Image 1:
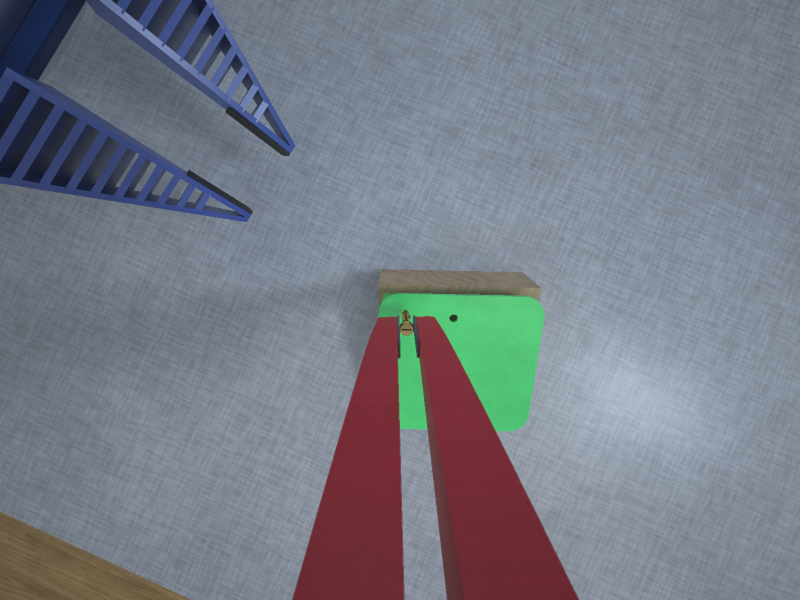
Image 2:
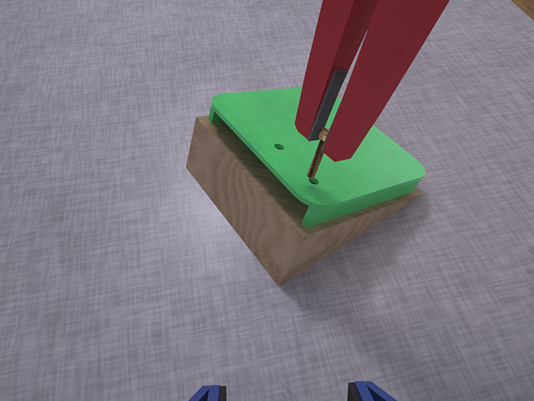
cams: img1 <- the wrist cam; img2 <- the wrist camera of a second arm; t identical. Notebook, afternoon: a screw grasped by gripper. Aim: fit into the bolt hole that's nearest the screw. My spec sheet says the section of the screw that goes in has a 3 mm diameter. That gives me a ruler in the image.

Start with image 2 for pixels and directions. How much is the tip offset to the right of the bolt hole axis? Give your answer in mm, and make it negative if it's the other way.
-2
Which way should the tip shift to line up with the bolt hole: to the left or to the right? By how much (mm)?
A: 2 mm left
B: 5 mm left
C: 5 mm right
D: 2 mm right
D
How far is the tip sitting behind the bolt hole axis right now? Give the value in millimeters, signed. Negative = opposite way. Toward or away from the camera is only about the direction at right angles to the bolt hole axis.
-3
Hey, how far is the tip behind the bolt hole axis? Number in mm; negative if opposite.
-3
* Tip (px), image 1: (405, 312)
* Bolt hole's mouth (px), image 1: (406, 317)
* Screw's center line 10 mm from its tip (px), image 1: (406, 321)
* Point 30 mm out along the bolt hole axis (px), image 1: (406, 347)
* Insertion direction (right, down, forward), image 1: [0.02, -0.33, 0.94]
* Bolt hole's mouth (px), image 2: (313, 180)
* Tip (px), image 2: (310, 176)
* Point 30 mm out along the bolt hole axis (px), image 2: (345, 108)
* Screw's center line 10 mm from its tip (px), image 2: (319, 152)
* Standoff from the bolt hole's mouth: 3 mm
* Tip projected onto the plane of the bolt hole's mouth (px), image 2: (307, 183)
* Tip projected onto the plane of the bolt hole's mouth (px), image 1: (405, 310)
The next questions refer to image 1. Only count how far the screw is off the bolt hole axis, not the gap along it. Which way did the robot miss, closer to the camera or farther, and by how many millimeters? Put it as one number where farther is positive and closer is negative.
-4 mm
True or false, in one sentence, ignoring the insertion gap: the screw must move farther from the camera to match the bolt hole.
True, it must move farther from the camera.
